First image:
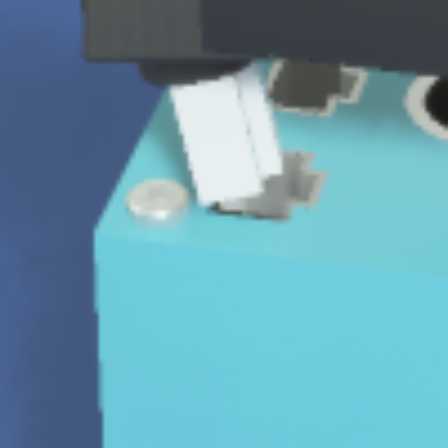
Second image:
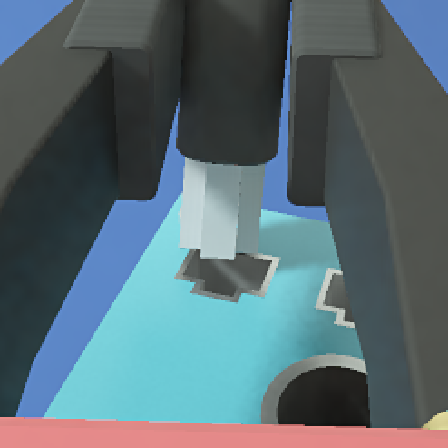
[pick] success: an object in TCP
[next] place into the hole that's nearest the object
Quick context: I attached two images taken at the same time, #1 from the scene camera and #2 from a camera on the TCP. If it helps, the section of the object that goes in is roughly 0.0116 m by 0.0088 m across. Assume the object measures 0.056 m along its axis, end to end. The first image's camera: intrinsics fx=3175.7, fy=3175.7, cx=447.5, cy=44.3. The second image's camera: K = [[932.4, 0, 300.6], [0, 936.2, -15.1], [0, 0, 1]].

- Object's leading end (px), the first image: [232, 172]
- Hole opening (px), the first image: [262, 182]
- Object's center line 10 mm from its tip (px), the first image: [211, 92]
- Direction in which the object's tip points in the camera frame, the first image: [0.18, 0.86, 0.47]
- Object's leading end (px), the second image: [219, 241]
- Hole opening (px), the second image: [227, 268]
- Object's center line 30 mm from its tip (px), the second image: [235, 50]
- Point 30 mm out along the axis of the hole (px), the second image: [229, 92]
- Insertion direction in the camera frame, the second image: [-0.04, 0.91, 0.40]
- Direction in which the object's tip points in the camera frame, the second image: [-0.09, 0.97, 0.21]
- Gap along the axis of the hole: 2.3 mm
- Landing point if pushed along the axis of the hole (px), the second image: [219, 253]
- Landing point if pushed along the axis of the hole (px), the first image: [232, 190]

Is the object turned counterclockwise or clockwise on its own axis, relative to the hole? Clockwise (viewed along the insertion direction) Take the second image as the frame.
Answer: Counterclockwise

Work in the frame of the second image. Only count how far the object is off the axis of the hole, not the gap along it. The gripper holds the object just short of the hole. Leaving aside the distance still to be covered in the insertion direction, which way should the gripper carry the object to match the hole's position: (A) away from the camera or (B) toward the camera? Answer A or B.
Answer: B

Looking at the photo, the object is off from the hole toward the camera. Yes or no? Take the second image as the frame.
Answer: No

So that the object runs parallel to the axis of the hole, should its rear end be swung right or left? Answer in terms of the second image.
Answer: Left

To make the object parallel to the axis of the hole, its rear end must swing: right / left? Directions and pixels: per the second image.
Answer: Left

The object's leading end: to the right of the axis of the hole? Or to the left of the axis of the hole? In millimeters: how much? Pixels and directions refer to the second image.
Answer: Left, 1.3 mm

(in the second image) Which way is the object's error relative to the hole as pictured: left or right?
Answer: Left

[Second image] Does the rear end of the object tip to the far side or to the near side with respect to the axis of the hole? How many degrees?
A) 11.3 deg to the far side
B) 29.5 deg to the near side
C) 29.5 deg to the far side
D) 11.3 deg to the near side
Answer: A

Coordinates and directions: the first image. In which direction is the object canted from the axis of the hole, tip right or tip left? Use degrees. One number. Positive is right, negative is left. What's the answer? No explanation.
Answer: 11.5

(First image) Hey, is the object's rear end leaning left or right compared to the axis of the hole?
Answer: Left
